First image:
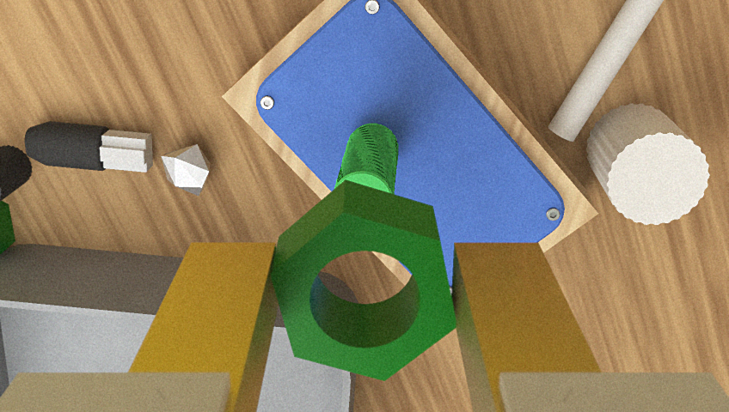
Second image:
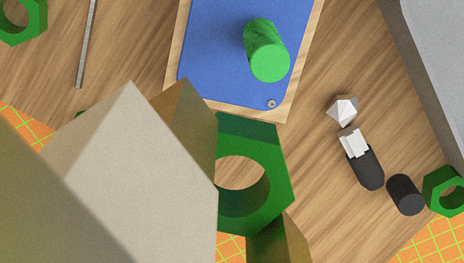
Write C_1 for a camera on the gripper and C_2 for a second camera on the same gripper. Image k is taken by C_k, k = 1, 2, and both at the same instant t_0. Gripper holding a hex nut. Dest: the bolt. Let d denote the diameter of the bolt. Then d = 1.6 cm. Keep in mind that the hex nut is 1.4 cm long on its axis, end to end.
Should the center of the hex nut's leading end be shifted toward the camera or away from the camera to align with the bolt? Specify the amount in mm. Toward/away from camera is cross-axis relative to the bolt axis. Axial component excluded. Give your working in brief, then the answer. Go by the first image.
The first image: leading end at [364, 260], bolt at [362, 200]
The second image: leading end at [234, 161], bolt at [270, 64]
Let g be the gap along the axis, d the offset away from the first image's camera, and s the offset to the right in the first image
s ≈ 2.6 mm
In the first image it looks 9.7 mm out along the axis: 0.39 g + 0.92 d - 0.02 s = 9.7
In the second image it looks -17.1 mm across the axis (right is positive): 1.0 d - 0.07 s = -17.1
Solving: g = 64.9 mm, d = -16.9 mm
Final answer: 16.9 mm away

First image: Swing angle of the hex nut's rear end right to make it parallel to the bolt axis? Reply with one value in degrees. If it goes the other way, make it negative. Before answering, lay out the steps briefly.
Leading end at [364, 260]
10 mm back along its center line: [364, 289]
If it were straight, that would be at [360, 289]
The difference has a component of 4.6 px right
At about 6.48 px/mm, that's 4.6 / 6.48 = 0.7 mm
Its rear end leans asin(0.7 / 10) = 4° that way, so its leading end points left
Final answer: -4

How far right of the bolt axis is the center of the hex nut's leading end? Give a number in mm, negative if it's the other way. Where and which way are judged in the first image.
2.6
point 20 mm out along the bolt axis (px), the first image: [355, 233]
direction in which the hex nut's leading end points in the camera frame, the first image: [0.00, -0.39, 0.92]
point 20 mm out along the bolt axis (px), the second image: [276, 82]
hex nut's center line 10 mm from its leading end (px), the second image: [234, 180]
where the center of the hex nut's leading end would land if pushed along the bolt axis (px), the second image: [226, 76]
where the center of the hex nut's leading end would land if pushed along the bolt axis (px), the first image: [384, 139]
